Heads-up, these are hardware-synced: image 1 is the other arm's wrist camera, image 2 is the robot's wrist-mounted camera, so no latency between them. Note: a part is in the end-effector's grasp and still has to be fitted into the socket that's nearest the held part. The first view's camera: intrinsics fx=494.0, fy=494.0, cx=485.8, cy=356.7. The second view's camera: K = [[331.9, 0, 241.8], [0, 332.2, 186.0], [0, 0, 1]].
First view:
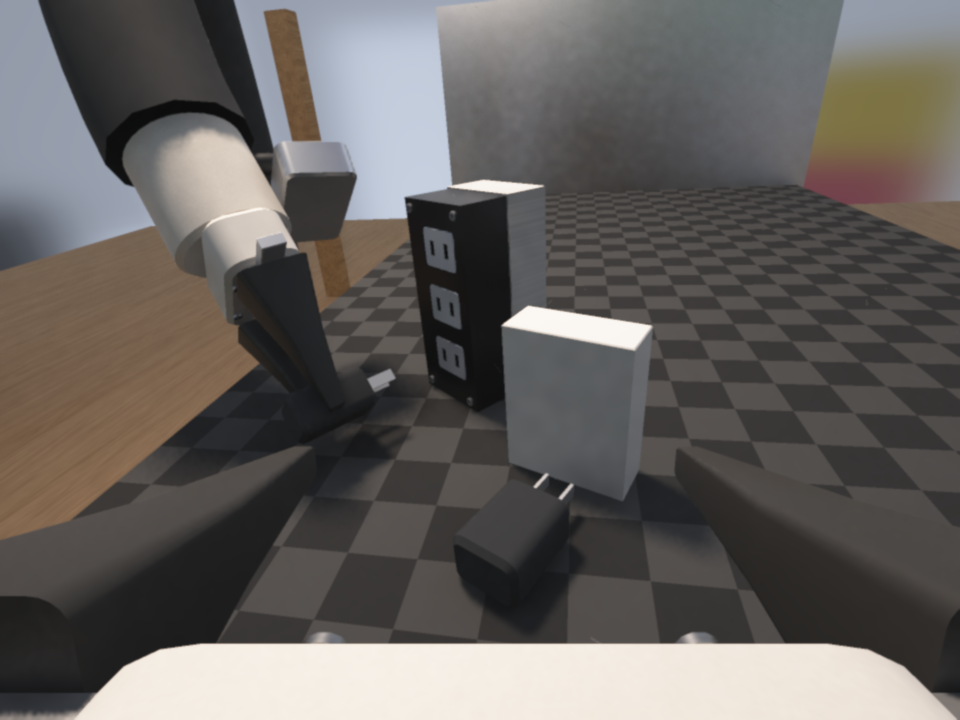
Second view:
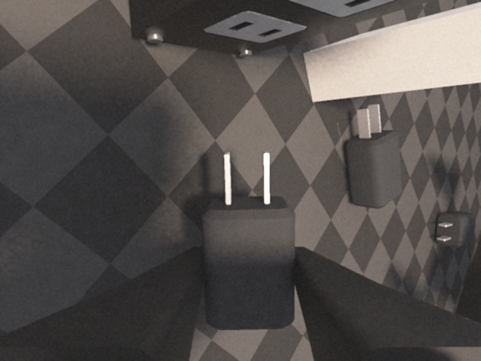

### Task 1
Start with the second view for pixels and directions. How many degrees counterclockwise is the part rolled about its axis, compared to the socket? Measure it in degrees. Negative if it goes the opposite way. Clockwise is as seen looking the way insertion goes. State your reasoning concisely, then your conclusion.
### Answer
Across its tip, its midline runs from [224, 152] to [268, 151]
Matched to the socket, that would run from [229, 154] to [261, 150]
So it's rolled about 41° counterclockwise
Answer: +41

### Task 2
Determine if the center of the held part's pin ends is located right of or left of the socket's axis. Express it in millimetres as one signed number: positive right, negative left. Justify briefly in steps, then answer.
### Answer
Tip at [246, 152], socket at [255, 29]
Gap along the axis ≈ 38.9 mm
Pushed straight in, it lands at [241, 26]
Its miss has a component of 13.7 px left
Scale that way ≈ 3.17 px/mm
Offset = 13.7 / 3.17 = 4.3 mm
Answer: -4.3

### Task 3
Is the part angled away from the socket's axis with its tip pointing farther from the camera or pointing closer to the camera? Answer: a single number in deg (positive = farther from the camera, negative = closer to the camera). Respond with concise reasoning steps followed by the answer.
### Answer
Tip at [246, 152]
50 mm back along its center line: [249, 292]
If it were straight, that would be at [251, 294]
The difference has a component of 1.9 px farther from the camera
At about 1.36 px/mm, that's 1.9 / 1.36 = 1.4 mm
Its back end leans asin(1.4 / 50) = 2° that way, so its tip points closer to the camera
Answer: -2

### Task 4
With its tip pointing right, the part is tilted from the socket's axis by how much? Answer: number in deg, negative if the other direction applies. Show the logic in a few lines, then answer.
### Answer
Tip at [246, 152]
50 mm back along its center line: [249, 292]
If it were straight, that would be at [251, 294]
The difference has a component of 2.6 px left
At about 2.82 px/mm, that's 2.6 / 2.82 = 0.9 mm
Its back end leans asin(0.9 / 50) = 1° that way, so its tip points right
Answer: +1

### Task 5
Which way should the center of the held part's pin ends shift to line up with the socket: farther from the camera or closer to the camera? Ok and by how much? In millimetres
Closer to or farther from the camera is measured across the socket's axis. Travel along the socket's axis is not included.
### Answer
farther, 4.4 mm
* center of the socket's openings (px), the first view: [450, 357]
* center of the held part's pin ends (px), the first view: [389, 377]
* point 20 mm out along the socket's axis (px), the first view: [423, 369]
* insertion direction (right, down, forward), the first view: [0.76, -0.34, 0.56]
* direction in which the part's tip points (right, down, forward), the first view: [0.75, -0.37, 0.55]
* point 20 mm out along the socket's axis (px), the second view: [257, 93]
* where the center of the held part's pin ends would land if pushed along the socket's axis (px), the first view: [444, 354]

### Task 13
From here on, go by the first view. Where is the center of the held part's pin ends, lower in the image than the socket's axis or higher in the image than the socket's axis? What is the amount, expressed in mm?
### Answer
higher, 3.4 mm

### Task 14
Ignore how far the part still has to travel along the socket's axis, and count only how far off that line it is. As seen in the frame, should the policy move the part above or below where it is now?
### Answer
Below

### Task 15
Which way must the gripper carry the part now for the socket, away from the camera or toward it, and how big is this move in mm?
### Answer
Toward the camera, 5.1 mm.

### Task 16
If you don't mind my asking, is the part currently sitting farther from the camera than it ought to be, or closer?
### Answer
farther

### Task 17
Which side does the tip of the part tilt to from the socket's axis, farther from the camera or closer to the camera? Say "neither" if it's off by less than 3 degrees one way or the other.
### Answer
neither
